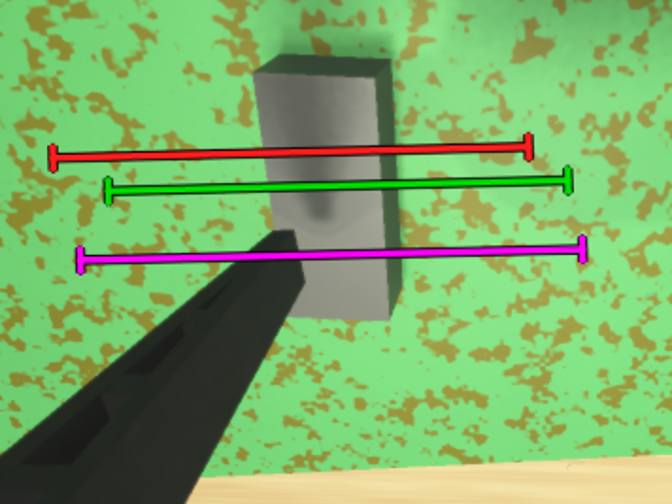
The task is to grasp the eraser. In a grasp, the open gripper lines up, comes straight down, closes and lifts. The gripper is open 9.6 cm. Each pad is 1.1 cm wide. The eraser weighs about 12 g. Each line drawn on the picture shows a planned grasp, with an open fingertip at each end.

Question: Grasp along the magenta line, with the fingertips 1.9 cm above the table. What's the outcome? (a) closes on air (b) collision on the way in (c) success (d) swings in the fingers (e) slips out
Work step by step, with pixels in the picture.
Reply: Open fingertips: (80, 260) and (582, 249)
Way in: clear.
Between the pads: nothing. They close 0.7 cm short of it.
Answer: a
